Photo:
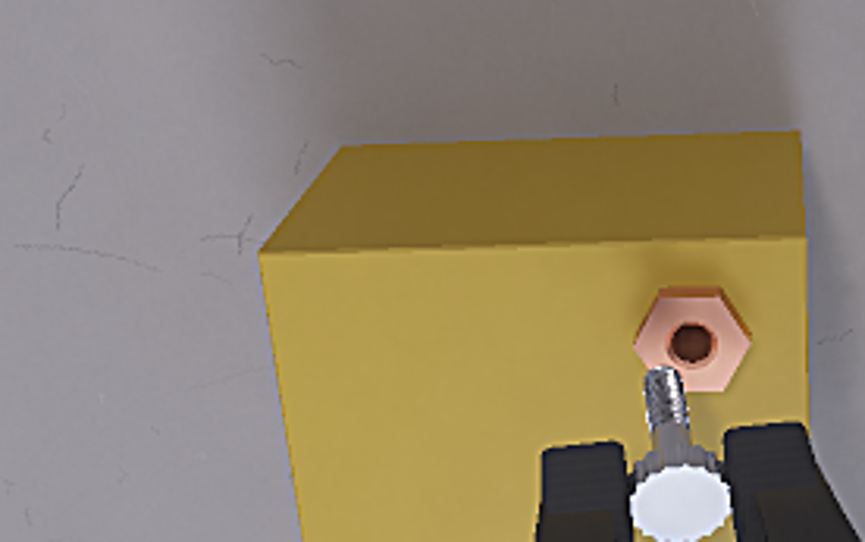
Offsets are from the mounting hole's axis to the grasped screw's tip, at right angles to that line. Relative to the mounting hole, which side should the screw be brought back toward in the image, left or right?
Right
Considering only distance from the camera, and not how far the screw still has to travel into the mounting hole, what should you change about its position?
Move it closer to the camera
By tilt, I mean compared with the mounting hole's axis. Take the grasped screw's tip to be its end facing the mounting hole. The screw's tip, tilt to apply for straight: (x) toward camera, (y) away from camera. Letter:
y
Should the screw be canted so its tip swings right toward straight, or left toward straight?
Right
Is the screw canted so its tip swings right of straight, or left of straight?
Left
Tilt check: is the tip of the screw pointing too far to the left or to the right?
left
